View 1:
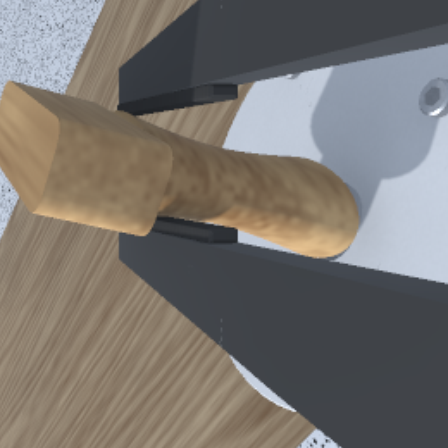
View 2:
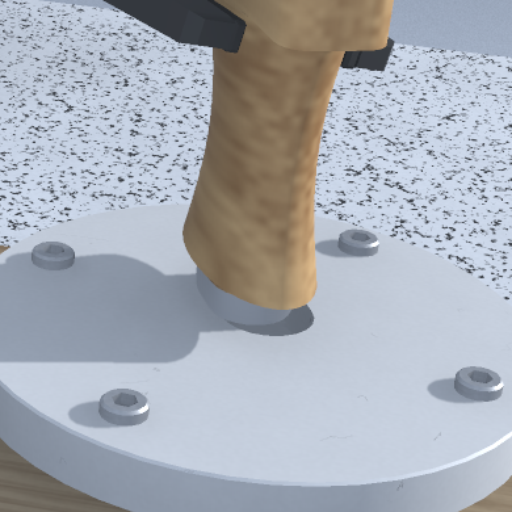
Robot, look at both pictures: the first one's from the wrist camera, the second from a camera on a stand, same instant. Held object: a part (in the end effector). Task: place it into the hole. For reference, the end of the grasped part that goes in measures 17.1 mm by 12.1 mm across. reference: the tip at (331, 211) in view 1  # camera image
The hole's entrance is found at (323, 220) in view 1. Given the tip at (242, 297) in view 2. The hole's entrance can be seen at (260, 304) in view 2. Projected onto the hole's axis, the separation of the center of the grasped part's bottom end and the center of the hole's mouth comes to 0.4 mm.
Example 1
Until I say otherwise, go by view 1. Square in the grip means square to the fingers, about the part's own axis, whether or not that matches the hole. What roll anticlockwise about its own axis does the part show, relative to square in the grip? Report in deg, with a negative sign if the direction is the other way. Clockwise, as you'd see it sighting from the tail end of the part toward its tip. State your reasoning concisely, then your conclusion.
Across its tip, its midline runs from (320, 240) to (342, 182)
Square in the fingers, that would run from (325, 242) to (336, 181)
So it's rolled about 15° clockwise
Final answer: -15

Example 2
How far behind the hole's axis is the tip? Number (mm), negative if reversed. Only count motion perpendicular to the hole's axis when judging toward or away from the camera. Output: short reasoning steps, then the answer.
View 1: tip at (331, 211), hole at (323, 220)
View 2: tip at (242, 297), hole at (260, 304)
Let g be the gap along the axis, d the offset away from view 1's camera, and s the offset downward in view 1
s ≈ -1.8 mm
In view 1 it looks -0.9 mm out along the axis: 0.8 g + 0.61 d = -0.9
In view 2 it looks 0.6 mm out along the axis: 0.89 g - 0.38 d + 0.24 s = 0.6
Solving: g = 0.3 mm, d = -1.9 mm
Final answer: -1.9
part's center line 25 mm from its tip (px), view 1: (211, 183)
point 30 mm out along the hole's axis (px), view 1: (180, 186)
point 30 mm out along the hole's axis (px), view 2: (286, 102)
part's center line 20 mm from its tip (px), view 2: (259, 166)
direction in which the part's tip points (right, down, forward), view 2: [-0.07, 0.88, 0.46]
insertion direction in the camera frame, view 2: [-0.07, 0.88, 0.46]
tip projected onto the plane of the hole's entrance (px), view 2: (242, 299)
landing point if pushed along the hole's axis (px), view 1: (332, 212)
